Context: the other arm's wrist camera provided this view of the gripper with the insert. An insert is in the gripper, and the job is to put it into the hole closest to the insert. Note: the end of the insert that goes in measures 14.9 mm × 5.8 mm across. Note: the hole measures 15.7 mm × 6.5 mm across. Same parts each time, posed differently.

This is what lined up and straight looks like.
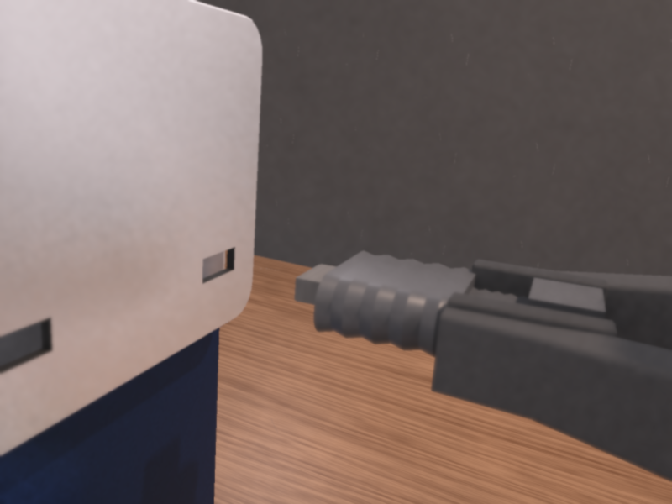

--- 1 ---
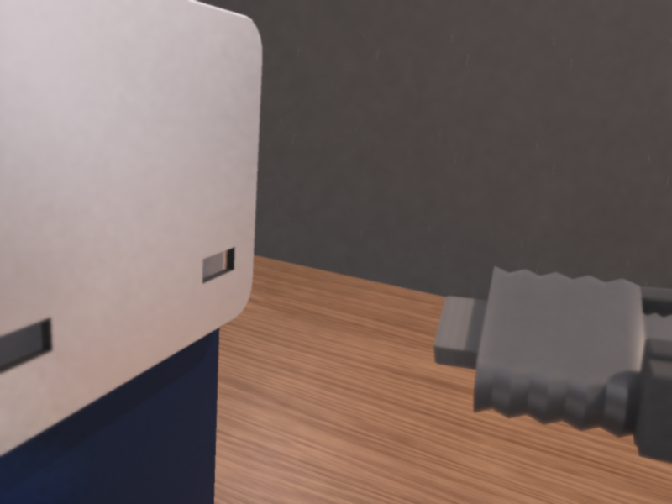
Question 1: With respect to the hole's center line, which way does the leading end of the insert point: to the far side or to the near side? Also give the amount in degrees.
0°
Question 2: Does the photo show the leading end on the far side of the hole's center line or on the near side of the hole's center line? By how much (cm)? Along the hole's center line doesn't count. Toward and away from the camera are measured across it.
0.61 cm to the near side
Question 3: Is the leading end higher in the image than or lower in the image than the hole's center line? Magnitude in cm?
0.48 cm lower
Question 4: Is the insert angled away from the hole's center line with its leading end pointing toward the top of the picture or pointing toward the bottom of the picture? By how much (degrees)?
4° down
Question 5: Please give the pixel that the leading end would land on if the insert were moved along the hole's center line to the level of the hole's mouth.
[203, 280]

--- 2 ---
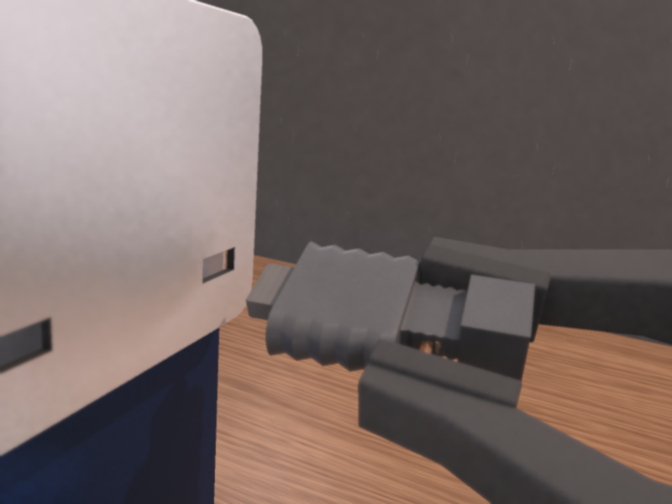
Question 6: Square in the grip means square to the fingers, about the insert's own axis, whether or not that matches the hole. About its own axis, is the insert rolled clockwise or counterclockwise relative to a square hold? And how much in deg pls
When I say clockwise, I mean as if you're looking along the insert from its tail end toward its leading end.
0°
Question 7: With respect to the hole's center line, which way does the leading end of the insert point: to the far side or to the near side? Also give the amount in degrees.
4° to the near side
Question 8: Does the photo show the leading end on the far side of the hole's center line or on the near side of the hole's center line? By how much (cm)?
0.19 cm to the far side
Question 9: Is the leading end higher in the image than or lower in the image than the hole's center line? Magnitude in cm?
0.44 cm lower
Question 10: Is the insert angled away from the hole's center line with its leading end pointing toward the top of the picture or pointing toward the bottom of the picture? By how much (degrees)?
1° down
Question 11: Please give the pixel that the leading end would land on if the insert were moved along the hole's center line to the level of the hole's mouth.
[219, 281]

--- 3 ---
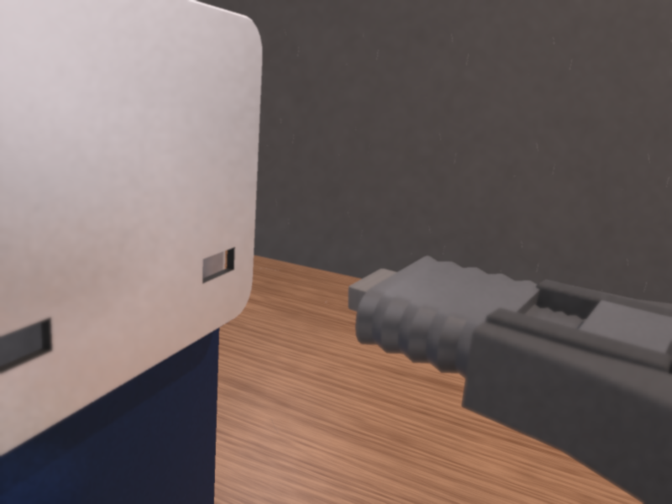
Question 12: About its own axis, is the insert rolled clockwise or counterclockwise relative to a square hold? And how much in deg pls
7° counterclockwise
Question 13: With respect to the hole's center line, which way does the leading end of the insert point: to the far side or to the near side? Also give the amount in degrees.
14° to the far side
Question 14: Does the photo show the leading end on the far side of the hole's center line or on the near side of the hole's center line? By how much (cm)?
0.43 cm to the far side
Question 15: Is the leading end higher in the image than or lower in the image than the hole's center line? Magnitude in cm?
0.12 cm higher
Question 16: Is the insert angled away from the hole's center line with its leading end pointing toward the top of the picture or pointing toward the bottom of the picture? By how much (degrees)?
5° up
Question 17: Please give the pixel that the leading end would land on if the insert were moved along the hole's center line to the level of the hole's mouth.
[228, 261]

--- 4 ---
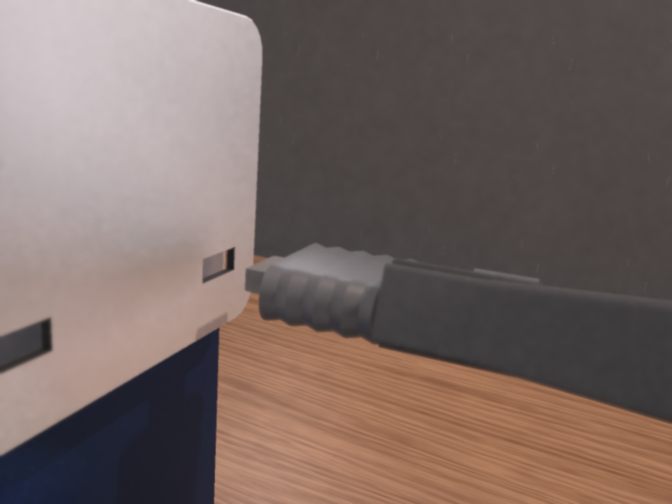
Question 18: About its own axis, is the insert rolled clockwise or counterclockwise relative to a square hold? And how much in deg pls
18° counterclockwise
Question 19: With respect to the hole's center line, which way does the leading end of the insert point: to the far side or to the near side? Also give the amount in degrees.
0°
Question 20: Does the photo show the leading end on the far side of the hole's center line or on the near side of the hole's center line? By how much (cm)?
0.02 cm to the near side
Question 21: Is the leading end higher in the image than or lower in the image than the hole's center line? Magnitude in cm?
0.01 cm lower
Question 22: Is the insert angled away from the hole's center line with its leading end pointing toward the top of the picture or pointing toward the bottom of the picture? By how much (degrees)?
0°
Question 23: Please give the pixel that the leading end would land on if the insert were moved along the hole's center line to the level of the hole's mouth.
[218, 264]
